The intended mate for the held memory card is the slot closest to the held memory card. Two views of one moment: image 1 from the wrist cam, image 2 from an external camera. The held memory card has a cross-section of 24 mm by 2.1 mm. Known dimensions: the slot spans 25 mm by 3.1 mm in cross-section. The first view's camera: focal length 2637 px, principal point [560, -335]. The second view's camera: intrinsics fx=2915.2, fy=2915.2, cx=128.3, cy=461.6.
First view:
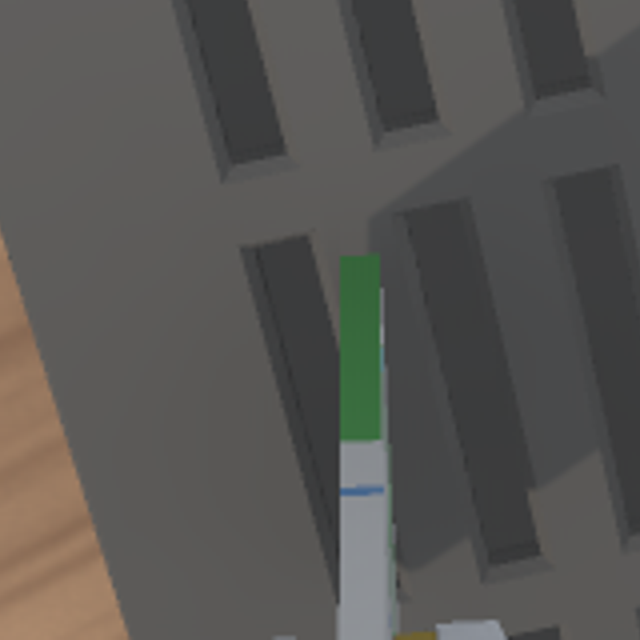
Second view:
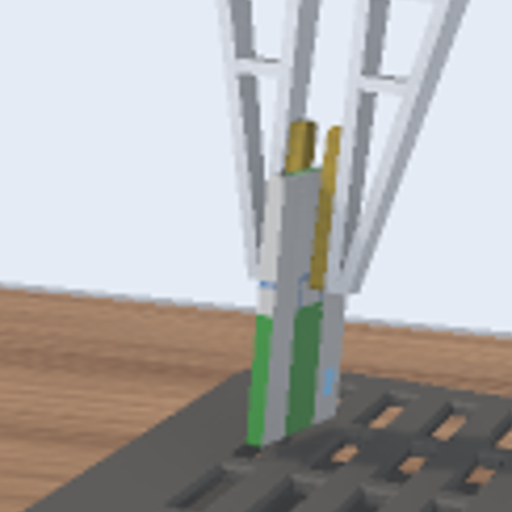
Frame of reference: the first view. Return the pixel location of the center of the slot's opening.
[329, 429]
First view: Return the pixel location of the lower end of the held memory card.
[369, 432]
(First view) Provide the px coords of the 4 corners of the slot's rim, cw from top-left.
[253, 254], [308, 241], [401, 594], [349, 606]
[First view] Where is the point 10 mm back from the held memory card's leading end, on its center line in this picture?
[371, 556]
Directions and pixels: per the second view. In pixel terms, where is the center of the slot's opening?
[272, 438]
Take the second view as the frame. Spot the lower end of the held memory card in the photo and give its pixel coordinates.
[292, 430]
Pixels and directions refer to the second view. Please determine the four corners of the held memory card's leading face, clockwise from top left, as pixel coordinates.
[245, 444], [320, 414], [335, 416], [262, 447]
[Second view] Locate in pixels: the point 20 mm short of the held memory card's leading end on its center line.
[305, 268]
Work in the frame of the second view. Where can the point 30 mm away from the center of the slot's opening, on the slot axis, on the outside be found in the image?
[301, 195]
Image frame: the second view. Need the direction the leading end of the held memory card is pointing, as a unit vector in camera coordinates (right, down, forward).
[-0.07, 0.97, 0.22]
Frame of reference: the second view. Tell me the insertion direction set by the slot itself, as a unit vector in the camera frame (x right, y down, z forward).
[-0.11, 0.97, 0.22]
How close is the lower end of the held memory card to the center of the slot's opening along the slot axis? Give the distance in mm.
1 mm
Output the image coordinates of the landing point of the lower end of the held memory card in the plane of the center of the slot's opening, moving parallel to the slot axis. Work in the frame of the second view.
[290, 441]
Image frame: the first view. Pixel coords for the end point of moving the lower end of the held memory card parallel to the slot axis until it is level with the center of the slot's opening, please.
[368, 417]
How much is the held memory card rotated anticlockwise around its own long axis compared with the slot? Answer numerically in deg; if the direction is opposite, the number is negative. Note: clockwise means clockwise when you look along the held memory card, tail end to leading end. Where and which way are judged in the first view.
-9
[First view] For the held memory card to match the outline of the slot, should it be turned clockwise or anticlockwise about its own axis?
anticlockwise
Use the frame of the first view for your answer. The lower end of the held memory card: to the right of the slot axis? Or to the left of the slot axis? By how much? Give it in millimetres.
2 mm right
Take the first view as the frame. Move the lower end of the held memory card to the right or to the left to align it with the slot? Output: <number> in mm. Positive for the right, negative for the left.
-2
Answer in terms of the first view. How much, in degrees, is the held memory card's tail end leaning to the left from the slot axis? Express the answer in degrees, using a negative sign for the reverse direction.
2
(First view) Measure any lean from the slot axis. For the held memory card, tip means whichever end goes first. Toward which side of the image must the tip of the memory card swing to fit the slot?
Left
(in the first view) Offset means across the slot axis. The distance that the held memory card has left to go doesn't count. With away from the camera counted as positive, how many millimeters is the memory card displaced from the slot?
-1 mm
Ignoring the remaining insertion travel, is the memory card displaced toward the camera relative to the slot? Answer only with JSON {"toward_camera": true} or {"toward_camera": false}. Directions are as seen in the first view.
{"toward_camera": true}
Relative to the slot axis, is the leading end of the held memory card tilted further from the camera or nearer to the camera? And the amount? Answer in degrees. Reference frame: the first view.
1° nearer
